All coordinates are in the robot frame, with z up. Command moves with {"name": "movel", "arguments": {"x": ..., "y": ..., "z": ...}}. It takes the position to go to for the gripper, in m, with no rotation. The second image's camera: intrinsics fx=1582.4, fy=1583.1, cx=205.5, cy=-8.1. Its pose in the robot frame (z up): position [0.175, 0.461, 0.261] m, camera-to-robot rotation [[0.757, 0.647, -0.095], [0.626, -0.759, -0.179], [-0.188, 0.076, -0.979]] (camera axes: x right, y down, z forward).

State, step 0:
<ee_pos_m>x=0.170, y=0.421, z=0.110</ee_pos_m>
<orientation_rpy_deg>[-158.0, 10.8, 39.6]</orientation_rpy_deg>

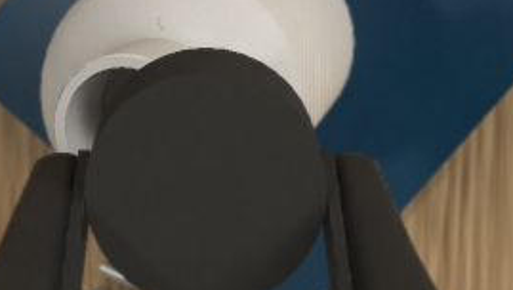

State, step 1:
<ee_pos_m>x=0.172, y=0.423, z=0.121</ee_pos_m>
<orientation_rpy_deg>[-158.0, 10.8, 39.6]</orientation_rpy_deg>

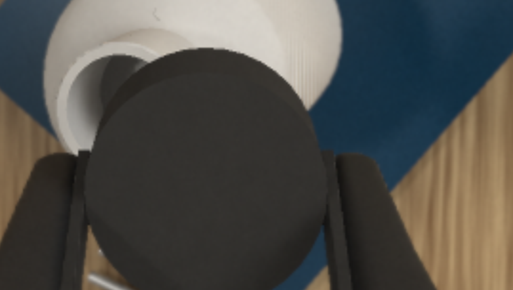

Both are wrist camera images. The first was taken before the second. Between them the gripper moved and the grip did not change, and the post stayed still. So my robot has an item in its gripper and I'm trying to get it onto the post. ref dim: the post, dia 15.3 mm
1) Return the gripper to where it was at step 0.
{"name": "movel", "arguments": {"x": 0.170, "y": 0.421, "z": 0.110}}
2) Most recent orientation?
[-158.0, 10.8, 39.6]
